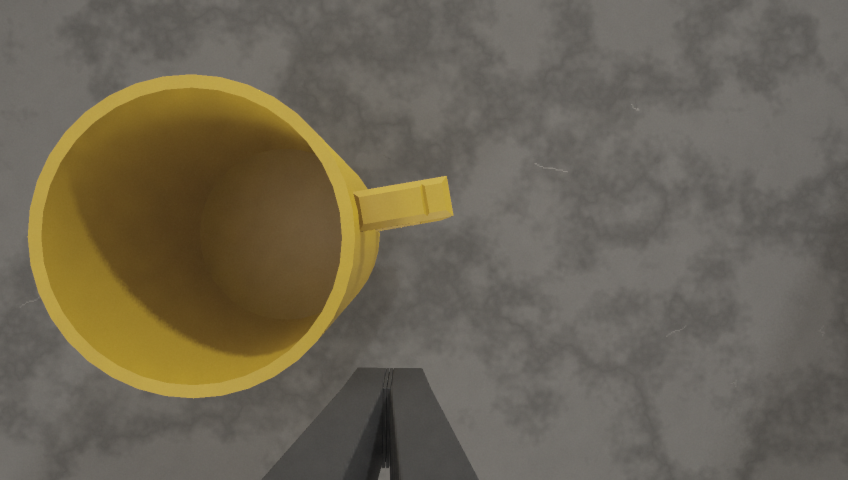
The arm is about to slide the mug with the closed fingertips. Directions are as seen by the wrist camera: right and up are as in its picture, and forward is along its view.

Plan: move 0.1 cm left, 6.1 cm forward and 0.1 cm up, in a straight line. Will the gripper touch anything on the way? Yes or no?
No

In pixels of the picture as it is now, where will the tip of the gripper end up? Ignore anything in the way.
[395, 355]
